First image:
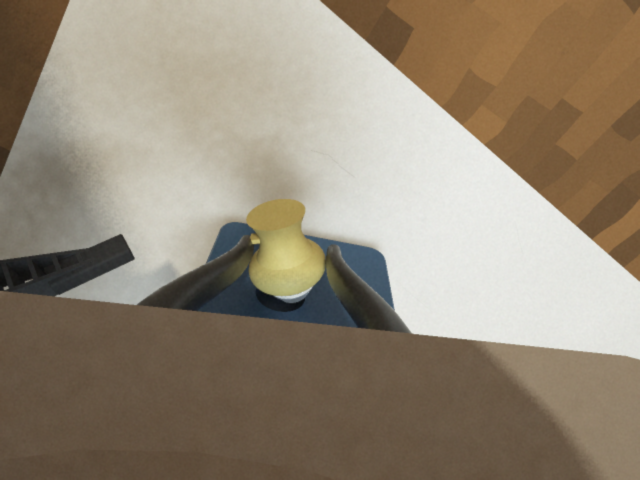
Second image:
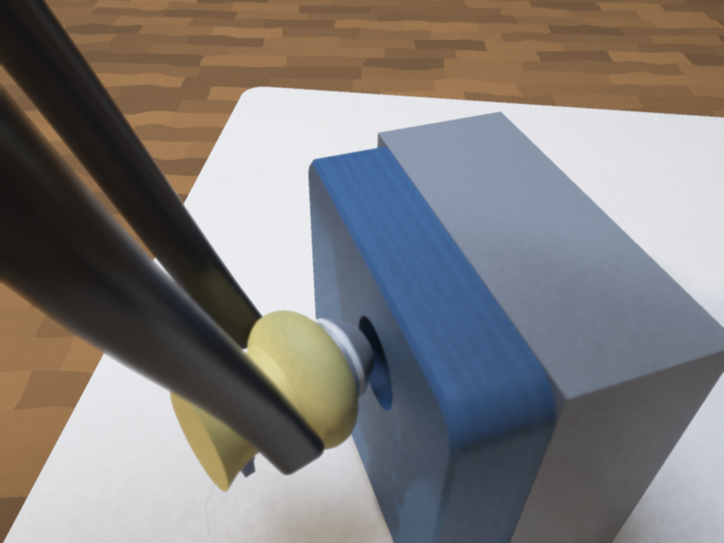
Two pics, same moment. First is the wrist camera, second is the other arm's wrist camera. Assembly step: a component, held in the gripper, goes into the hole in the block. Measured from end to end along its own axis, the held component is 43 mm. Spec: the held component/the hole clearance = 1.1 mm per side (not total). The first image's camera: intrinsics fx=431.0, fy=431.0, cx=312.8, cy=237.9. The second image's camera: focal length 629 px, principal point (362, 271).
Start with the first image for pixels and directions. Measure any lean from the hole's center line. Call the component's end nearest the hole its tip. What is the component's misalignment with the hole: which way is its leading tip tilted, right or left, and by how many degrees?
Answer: Right, 19.4 degrees
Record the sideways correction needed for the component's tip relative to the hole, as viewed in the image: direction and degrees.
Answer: Left, 19.4°
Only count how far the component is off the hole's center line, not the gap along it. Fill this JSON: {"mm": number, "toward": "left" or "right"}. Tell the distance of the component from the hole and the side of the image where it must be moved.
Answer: {"mm": 5.9, "toward": "left"}
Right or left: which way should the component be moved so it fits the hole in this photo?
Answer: left
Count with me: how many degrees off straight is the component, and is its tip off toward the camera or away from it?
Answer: 3.2 degrees, away from the camera.
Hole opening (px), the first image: (280, 294)
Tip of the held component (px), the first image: (293, 293)
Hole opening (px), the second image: (374, 363)
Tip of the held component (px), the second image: (357, 346)
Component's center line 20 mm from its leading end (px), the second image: (290, 386)
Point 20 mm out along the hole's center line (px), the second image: (294, 384)
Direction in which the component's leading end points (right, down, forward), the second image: [0.77, -0.39, 0.49]
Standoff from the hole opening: 2.3 mm
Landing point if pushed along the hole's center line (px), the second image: (366, 344)
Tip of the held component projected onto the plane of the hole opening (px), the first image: (292, 296)
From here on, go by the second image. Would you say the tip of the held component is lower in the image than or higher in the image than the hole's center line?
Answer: Higher
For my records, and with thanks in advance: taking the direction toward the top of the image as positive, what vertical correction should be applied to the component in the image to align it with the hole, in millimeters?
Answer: -4.8 mm
